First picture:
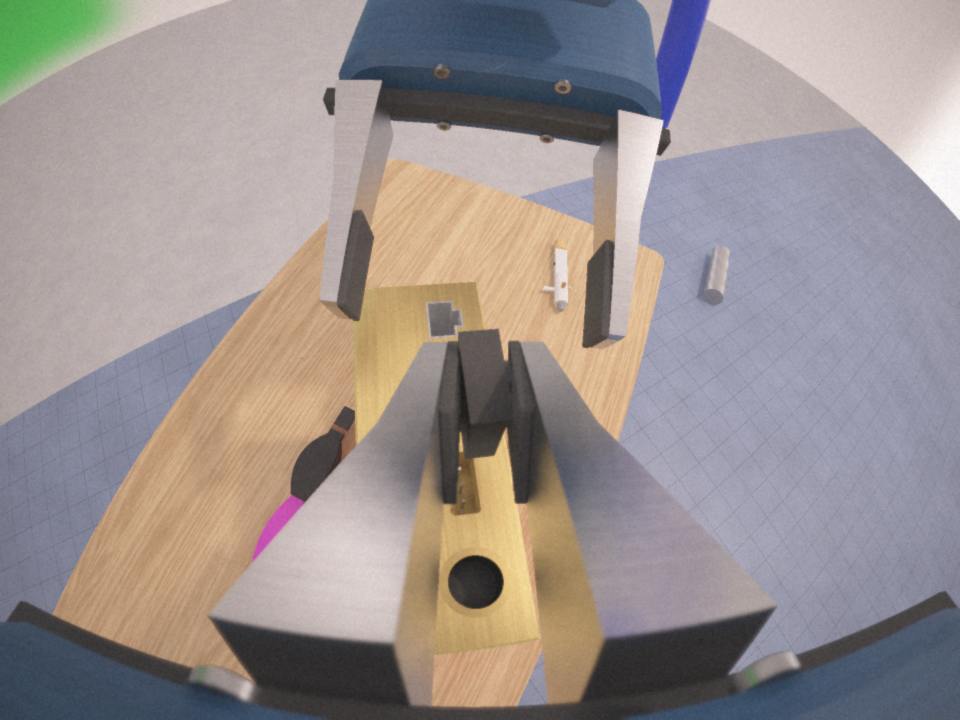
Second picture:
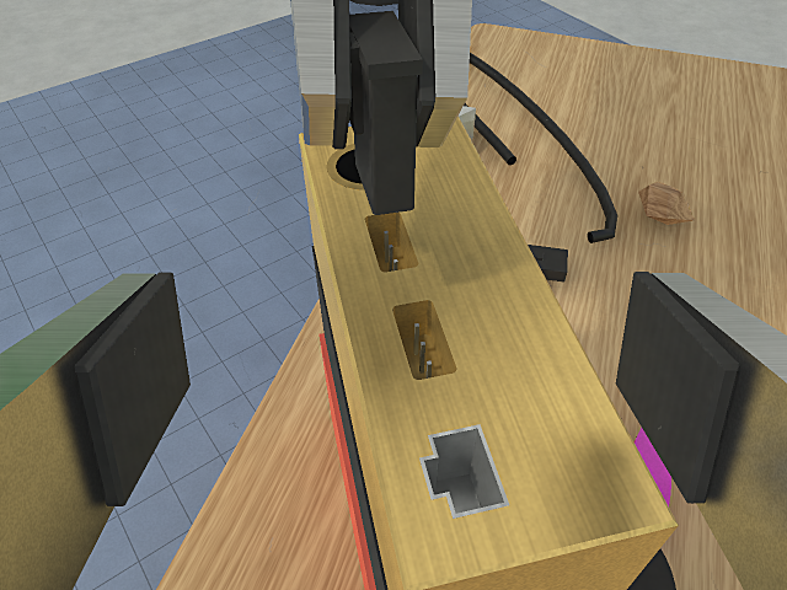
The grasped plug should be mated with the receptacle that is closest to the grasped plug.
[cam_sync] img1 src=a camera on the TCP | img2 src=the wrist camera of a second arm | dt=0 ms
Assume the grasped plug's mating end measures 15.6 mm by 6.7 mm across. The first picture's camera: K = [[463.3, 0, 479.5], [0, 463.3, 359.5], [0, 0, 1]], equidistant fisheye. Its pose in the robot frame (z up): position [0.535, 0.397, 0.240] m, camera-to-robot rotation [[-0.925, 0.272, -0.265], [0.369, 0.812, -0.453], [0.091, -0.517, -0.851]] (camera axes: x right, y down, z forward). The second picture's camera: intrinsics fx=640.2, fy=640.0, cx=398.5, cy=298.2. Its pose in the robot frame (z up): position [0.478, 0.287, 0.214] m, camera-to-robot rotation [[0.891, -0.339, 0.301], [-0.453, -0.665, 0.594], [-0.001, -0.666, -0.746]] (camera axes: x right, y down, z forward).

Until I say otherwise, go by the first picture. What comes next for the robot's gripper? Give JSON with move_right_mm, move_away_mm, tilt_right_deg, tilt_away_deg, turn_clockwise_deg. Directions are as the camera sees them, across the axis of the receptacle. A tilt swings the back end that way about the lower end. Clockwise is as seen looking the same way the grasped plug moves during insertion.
{"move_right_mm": -0.2, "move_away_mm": -7.9, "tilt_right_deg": 0, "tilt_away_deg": 4, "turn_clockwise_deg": 0}
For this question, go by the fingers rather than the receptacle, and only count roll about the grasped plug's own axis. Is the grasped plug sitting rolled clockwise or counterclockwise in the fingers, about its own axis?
counterclockwise
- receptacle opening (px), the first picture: [462, 482]
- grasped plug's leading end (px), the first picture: [475, 423]
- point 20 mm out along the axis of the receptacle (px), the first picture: [467, 456]
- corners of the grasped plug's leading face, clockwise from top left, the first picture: [455, 391], [485, 389], [495, 456], [464, 459]
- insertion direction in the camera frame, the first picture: [-0.09, 0.52, 0.85]
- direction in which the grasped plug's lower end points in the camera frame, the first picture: [-0.08, 0.46, 0.88]
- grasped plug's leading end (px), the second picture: [383, 186]
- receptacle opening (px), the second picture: [390, 240]
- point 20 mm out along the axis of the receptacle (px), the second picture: [389, 155]
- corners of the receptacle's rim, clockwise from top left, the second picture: [363, 216], [399, 210], [419, 266], [381, 273]
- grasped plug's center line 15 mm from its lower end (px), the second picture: [382, 101]
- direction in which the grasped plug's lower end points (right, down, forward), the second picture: [-0.01, 0.71, 0.70]
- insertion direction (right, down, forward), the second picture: [0.00, 0.67, 0.75]
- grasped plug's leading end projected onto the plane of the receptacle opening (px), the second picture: [385, 269]
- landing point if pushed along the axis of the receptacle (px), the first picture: [468, 453]
